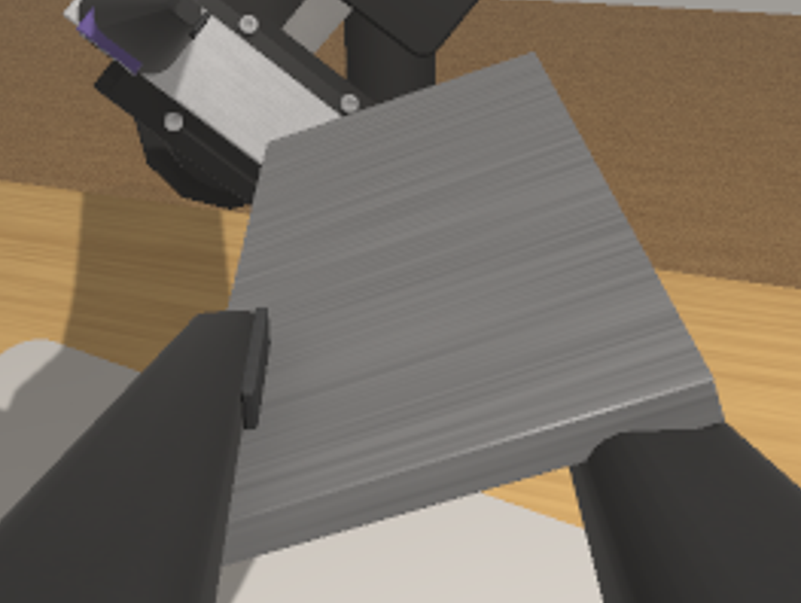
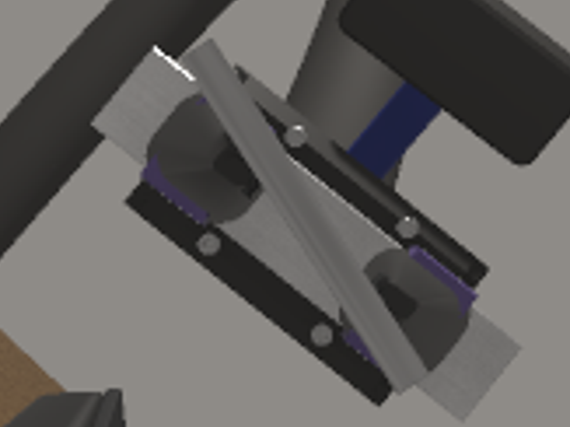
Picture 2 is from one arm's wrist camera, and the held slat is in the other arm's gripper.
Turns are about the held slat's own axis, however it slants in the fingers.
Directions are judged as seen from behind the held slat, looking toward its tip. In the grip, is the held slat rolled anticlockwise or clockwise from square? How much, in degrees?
Anticlockwise, 18°

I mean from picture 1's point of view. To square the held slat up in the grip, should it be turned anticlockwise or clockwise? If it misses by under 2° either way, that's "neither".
Clockwise
